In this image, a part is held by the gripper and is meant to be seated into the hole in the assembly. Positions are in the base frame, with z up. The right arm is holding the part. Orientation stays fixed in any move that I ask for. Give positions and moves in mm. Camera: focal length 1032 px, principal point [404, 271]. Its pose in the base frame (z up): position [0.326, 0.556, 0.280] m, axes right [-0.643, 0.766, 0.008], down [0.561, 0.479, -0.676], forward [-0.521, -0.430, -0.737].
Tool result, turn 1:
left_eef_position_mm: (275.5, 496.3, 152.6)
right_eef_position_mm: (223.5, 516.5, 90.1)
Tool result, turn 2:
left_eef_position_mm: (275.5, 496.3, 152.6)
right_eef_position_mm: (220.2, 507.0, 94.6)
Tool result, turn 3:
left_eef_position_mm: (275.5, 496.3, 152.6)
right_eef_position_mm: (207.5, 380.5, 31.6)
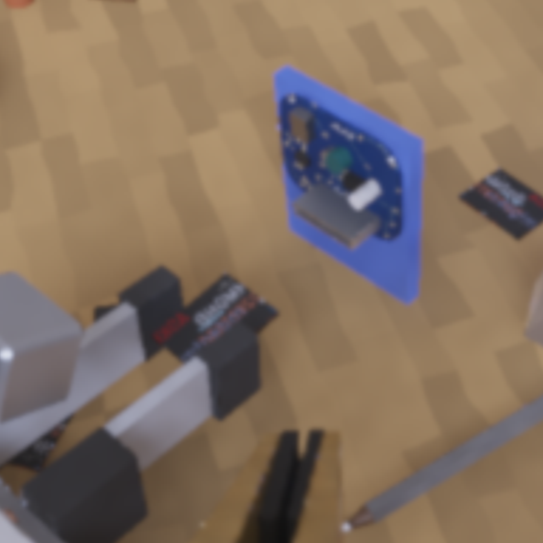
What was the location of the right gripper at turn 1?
(223.5, 516.5, 90.1)
